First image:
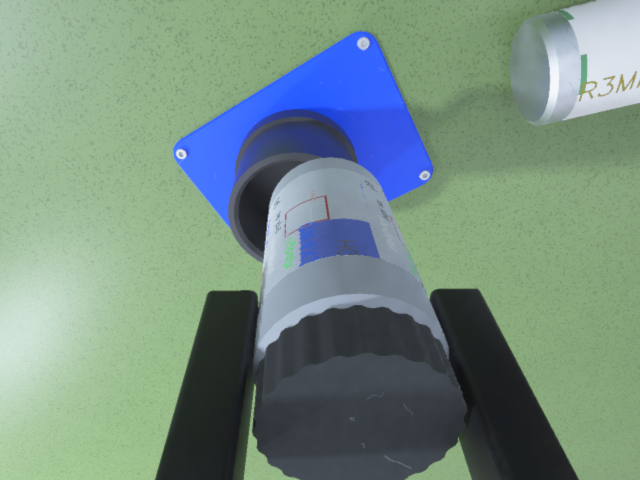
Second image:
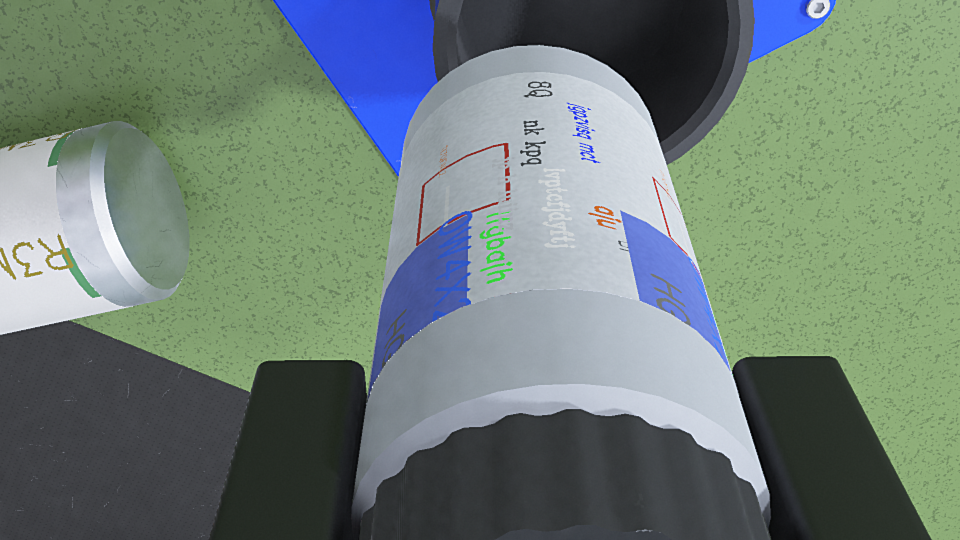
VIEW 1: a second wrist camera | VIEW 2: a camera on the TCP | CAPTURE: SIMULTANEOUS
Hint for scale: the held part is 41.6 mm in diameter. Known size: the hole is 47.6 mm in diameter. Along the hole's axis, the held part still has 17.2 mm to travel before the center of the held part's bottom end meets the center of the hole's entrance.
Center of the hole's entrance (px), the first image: (296, 217)
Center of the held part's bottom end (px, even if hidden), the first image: (327, 210)
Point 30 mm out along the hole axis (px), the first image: (295, 260)
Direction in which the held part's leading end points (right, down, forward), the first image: [-0.04, -0.52, 0.85]
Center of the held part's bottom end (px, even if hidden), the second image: (529, 159)
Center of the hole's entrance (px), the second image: (592, 48)
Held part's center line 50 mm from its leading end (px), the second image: (545, 366)
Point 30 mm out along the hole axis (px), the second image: (617, 123)
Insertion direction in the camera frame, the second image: [-0.02, -0.56, 0.83]
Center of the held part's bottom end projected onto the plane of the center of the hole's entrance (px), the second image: (523, 114)
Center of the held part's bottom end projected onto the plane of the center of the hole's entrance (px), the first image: (325, 189)

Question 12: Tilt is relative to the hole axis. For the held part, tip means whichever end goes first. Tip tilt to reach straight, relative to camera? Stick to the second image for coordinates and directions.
2° away from the camera.

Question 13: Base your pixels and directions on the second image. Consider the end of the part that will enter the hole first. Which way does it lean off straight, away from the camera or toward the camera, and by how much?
Toward the camera, 2°

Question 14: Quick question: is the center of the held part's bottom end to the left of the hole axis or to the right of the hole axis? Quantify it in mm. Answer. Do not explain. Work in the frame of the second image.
Left, 14.4 mm

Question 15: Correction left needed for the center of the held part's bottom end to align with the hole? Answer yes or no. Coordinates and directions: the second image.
No

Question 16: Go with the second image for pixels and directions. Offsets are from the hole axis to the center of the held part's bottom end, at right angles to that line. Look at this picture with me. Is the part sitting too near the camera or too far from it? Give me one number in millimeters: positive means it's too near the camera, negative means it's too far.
-9.3 mm

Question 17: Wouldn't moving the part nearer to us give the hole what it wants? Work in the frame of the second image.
Yes

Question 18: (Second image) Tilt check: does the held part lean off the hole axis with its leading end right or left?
Right
